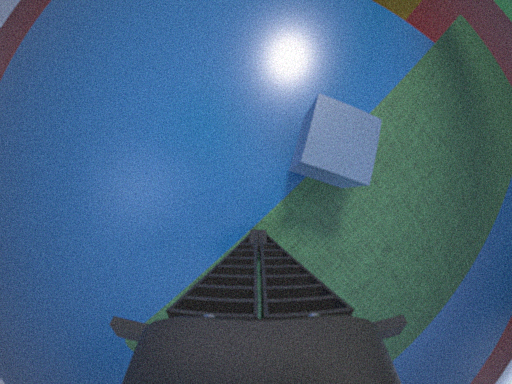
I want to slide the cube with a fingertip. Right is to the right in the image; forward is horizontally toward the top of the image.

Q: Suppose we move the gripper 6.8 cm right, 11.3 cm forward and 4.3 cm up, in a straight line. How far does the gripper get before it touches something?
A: About 4.8 cm

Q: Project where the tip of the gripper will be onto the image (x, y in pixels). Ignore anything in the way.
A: [367, 58]

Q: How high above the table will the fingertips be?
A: 4.9 cm
